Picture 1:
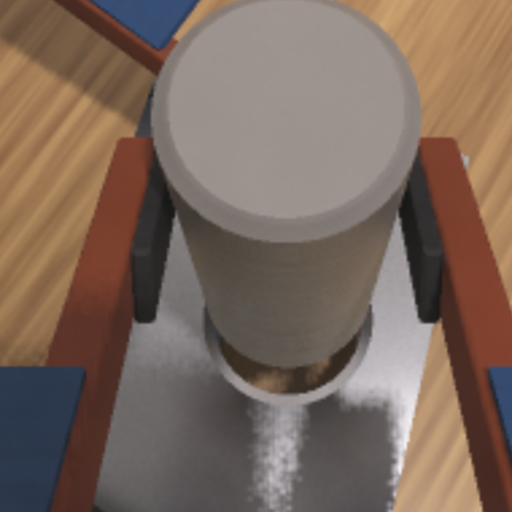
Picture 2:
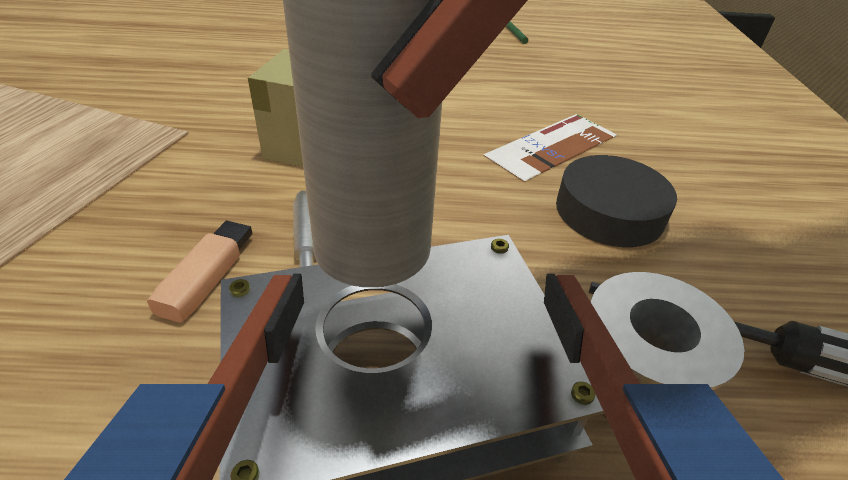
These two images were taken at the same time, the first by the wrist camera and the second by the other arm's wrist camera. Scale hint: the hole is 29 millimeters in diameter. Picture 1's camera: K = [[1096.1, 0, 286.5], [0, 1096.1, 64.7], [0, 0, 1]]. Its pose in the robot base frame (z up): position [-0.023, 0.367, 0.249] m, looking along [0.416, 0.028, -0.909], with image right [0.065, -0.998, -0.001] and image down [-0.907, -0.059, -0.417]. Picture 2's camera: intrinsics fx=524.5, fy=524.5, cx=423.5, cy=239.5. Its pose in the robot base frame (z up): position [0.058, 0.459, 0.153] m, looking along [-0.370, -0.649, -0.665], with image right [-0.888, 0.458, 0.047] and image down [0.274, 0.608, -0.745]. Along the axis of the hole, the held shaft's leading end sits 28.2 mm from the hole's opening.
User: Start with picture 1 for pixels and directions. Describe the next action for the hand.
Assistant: It's lined up and straight, so slide it straight in.
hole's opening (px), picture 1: (287, 317)
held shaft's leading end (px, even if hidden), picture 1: (287, 283)
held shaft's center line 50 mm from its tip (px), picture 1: (287, 193)
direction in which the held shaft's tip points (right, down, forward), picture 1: [0.00, 0.41, 0.91]
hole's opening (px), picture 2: (374, 323)
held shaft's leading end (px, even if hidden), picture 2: (372, 251)
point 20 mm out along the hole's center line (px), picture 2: (373, 274)
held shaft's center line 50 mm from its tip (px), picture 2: (368, 54)
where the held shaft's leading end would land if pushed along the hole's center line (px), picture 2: (374, 323)
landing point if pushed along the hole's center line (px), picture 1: (287, 317)

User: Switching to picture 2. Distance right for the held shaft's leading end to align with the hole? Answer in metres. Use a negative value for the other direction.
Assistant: -0.0001
